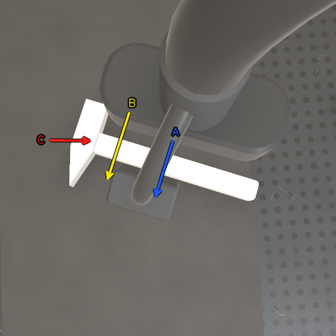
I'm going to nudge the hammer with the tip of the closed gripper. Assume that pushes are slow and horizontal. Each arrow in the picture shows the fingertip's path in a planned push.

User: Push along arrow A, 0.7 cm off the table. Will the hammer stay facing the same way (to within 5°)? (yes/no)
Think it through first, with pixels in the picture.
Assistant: The push goes from [172, 141] to [155, 195].
In the picture, it goes mostly down.
The center of mass is at [97, 140].
The push's line passes right of the center of mass.
Pushing down, right of the center of mass, turns it clockwise.
Answer: no
